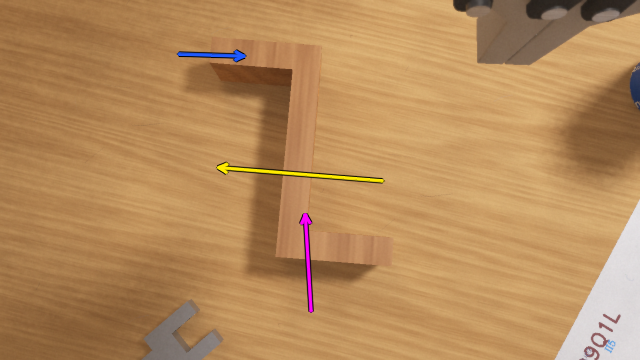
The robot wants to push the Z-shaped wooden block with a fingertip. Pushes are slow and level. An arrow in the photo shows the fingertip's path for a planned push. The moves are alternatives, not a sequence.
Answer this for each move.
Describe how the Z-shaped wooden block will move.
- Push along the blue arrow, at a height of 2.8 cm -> It slides, and turns clockwise by about 10° (seen from above).
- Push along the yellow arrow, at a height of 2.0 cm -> It slides, and turns clockwise by about 40° (seen from above).
